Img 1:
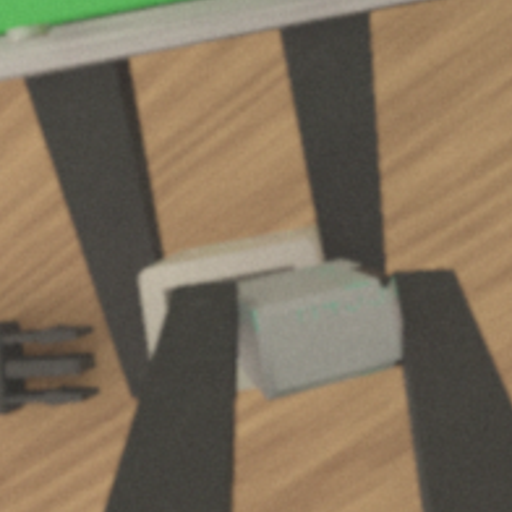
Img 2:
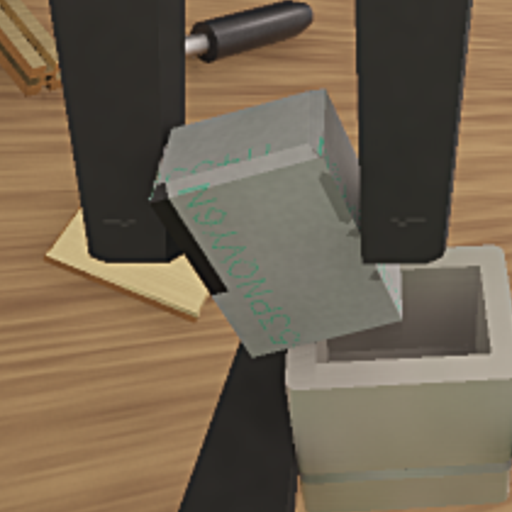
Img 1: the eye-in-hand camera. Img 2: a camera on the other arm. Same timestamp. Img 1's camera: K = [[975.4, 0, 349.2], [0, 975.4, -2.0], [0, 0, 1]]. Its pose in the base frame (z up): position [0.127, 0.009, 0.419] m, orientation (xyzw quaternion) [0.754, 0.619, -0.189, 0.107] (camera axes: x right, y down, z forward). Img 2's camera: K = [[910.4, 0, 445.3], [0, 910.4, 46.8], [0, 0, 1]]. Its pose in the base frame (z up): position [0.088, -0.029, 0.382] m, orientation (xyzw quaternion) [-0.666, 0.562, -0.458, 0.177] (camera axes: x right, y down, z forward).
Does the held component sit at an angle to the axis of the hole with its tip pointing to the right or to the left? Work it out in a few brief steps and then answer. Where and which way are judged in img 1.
Tip at (288, 308)
20 mm back along its center line: (328, 334)
If it were straight, that would be at (270, 341)
The difference has a component of 57.5 px to the right
At about 10.02 px/mm, that's 57.5 / 10.02 = 5.7 mm
Its back end leans asin(5.7 / 20) = 17° that way, so its tip points to the left
=> Left

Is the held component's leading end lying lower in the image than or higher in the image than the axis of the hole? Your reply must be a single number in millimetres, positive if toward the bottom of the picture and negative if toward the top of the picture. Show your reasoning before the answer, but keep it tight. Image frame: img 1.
Tip at (288, 308), hole at (236, 321)
Gap along the axis ≈ 2.0 mm
Pushed straight in, it lands at (290, 305)
Its miss has a component of 15.4 px toward the top of the picture
Scale that way ≈ 8.54 px/mm
Offset = 15.4 / 8.54 = 1.8 mm
=> -1.8

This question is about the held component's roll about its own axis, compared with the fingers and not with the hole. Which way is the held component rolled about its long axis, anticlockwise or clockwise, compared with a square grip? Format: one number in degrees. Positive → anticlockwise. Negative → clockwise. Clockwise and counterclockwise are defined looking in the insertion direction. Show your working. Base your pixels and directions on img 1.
Across its tip, its midline runs from (283, 279) to (293, 338)
Square in the fingers, that would run from (287, 278) to (289, 338)
So it's rolled about 8° anticlockwise
=> 8

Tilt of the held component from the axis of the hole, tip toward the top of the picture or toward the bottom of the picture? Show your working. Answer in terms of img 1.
Tip at (288, 308)
20 mm back along its center line: (328, 334)
If it were straight, that would be at (270, 341)
The difference has a component of 6.3 px toward the top of the picture
At about 10.45 px/mm, that's 6.3 / 10.45 = 0.6 mm
Its back end leans asin(0.6 / 20) = 2° that way, so its tip points toward the bottom of the picture
=> Down

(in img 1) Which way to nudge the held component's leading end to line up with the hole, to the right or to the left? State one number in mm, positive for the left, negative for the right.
6.5

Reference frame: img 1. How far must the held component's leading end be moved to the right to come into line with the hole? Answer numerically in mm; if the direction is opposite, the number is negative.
-6.5
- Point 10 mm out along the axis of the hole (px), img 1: (223, 336)
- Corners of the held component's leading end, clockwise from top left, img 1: (231, 291), (333, 267), (344, 325), (241, 351)
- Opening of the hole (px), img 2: (402, 311)
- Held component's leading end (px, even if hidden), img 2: (331, 307)
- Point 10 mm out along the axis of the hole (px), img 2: (400, 242)
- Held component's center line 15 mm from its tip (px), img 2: (271, 199)
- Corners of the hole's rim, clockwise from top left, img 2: (320, 273), (480, 265), (491, 354), (315, 363)
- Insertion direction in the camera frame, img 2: [-0.02, 0.81, 0.59]
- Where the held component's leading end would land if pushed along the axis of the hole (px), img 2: (332, 320)

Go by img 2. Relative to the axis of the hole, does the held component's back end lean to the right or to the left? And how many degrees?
Left, 17 deg

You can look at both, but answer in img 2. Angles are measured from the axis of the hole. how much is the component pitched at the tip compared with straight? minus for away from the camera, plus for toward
+2°

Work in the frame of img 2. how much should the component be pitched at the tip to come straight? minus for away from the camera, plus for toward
-2°

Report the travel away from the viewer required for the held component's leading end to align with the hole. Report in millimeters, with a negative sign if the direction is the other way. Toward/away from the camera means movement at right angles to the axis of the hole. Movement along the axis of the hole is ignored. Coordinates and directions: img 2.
0.3

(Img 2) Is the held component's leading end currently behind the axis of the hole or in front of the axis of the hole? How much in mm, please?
In front, 0.3 mm
